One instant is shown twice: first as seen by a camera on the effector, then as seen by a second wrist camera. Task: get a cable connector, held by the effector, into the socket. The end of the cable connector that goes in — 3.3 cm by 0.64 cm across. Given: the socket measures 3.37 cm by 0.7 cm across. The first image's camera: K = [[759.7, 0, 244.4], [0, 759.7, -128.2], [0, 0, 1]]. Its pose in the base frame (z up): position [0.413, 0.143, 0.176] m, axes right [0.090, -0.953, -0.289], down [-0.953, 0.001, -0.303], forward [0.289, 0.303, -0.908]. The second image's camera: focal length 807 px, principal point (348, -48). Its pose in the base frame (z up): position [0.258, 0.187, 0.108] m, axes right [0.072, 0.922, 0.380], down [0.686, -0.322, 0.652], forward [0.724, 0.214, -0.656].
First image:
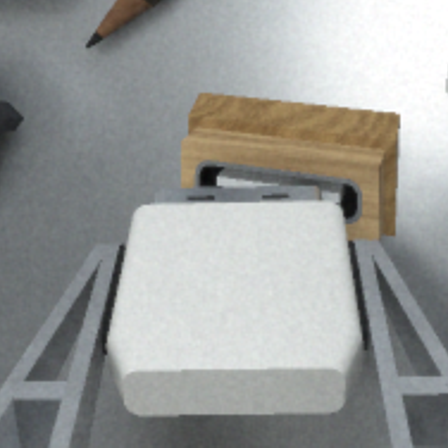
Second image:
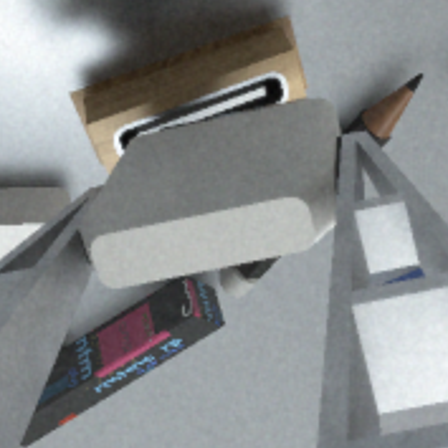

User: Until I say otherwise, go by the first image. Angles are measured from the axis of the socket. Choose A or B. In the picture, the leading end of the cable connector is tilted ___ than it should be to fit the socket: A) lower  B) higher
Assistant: B
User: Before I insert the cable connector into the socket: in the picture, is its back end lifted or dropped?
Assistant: Dropped
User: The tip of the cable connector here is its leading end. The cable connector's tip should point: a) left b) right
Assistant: b
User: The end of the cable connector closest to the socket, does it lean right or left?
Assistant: It leans left.
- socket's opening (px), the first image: (275, 191)
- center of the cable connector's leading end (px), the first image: (238, 199)
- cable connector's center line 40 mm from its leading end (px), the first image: (233, 388)
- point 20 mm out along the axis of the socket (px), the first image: (246, 235)
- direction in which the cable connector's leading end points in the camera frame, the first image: [0.01, -0.30, 0.95]
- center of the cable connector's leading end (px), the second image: (239, 126)
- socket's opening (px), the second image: (203, 116)
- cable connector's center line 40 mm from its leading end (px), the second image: (203, 241)
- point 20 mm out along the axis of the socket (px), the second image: (225, 180)
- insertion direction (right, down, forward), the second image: [-0.34, -0.41, 0.84]
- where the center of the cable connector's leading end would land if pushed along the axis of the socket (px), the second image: (231, 107)
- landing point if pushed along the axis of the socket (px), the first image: (249, 185)
